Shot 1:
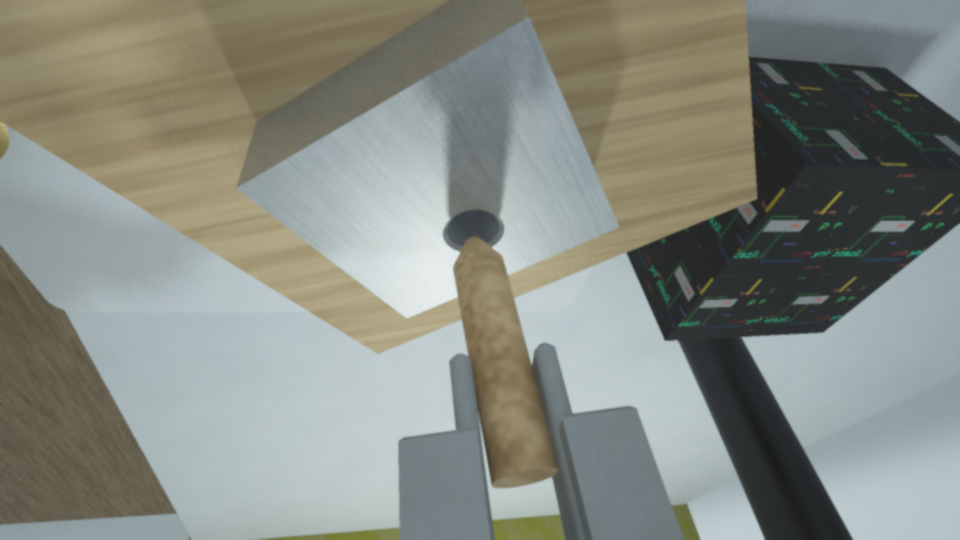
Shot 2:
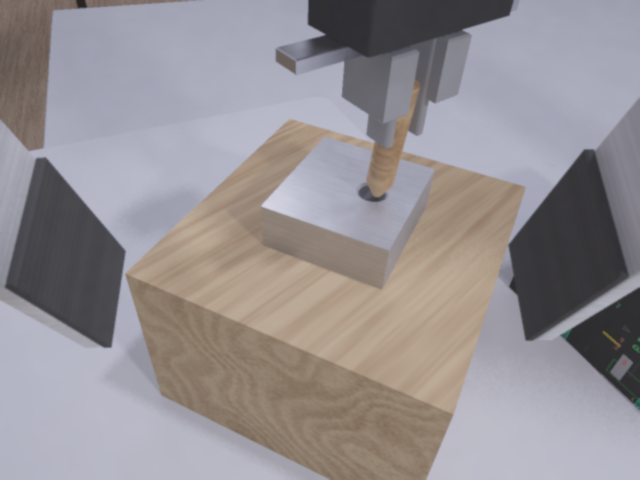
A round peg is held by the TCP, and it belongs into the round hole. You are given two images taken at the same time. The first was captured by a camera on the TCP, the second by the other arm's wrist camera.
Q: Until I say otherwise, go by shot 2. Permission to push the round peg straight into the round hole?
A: No. Swing the round peg's back end 4° left, pivoting on its tip. Shift the round peg 2.3 mm left and 2.6 mm away from the camera. Then guide it straight in.
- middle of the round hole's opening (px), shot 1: (473, 232)
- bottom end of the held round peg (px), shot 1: (473, 241)
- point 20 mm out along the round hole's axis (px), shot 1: (483, 287)
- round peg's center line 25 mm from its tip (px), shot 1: (489, 314)
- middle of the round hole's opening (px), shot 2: (372, 191)
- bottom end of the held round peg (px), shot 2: (376, 194)
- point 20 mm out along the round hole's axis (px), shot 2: (376, 160)
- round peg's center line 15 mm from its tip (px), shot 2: (382, 172)
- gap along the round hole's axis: 0.3 mm
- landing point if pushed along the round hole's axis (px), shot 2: (376, 195)
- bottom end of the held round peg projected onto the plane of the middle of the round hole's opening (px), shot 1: (473, 240)
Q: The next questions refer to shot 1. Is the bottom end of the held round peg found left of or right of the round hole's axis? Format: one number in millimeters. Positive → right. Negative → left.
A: -0.6
